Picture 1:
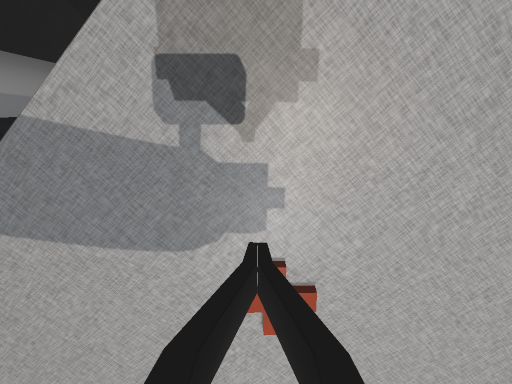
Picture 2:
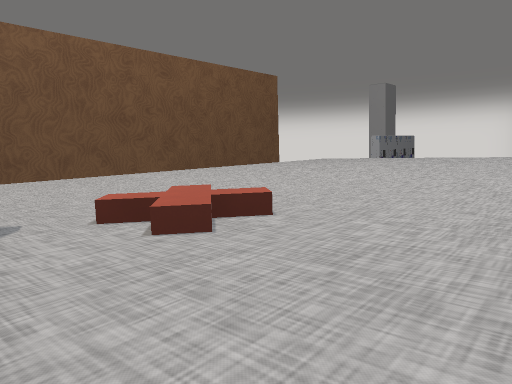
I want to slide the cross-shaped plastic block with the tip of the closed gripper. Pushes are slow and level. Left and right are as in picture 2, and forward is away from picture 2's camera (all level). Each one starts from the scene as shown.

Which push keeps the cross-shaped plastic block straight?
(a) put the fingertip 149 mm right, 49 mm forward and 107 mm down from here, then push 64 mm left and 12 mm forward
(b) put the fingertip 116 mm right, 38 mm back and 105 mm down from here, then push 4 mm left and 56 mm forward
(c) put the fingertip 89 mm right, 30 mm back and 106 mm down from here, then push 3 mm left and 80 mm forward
(b)

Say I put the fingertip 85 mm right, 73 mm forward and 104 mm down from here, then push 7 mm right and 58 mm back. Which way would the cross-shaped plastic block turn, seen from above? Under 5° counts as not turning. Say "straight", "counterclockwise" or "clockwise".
counterclockwise

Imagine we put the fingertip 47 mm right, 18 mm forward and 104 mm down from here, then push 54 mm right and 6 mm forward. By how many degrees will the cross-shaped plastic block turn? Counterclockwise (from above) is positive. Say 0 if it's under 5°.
0

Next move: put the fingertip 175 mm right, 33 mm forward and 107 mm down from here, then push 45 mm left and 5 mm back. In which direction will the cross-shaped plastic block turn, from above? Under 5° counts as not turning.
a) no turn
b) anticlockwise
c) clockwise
a
